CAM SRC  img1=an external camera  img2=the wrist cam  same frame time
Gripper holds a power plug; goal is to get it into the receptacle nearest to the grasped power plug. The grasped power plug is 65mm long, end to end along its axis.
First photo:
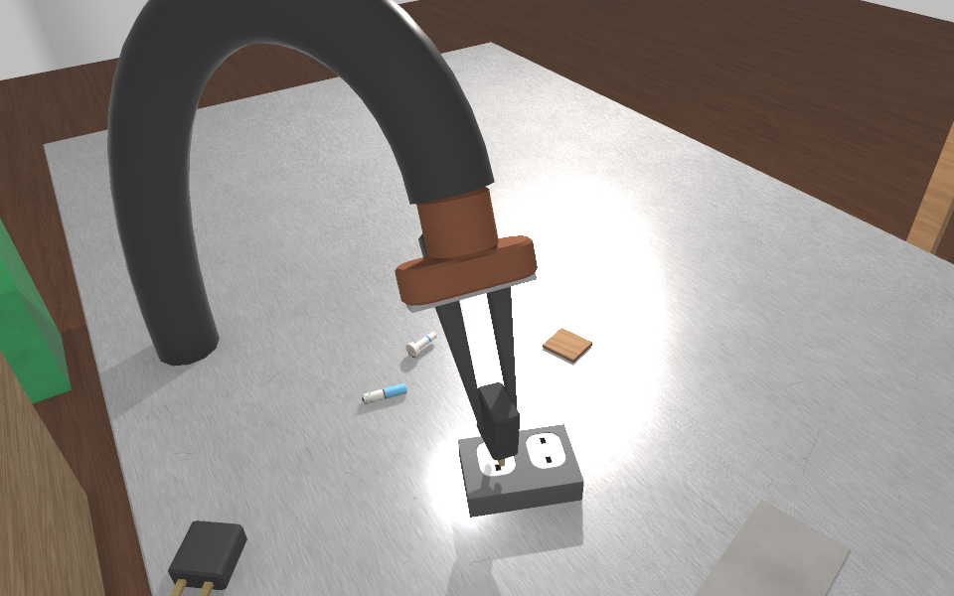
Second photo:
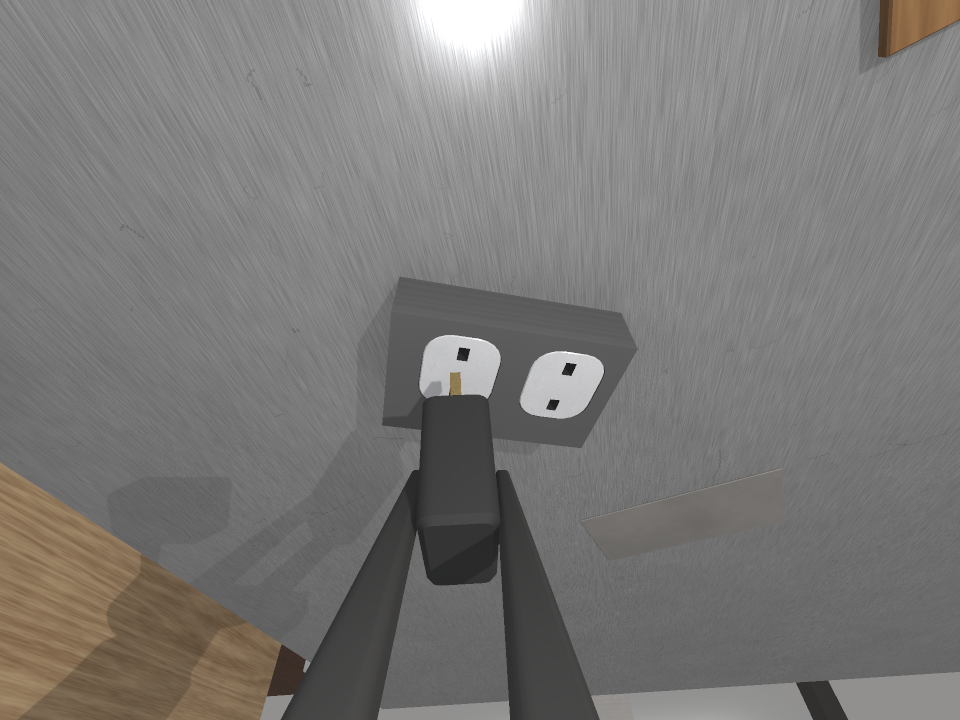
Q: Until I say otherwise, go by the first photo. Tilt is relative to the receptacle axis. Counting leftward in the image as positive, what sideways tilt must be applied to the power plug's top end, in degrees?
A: 3°
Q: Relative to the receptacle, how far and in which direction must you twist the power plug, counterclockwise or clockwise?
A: Twist it 11° clockwise.
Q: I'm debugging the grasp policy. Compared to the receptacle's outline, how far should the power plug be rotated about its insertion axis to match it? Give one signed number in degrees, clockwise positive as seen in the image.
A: 11°
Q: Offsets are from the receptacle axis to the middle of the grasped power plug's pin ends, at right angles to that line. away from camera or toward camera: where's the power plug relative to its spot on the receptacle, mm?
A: toward camera, 4.1 mm
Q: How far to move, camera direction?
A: 4.1 mm away from the camera.
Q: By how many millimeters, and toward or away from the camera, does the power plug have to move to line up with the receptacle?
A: 4.1 mm away from the camera.
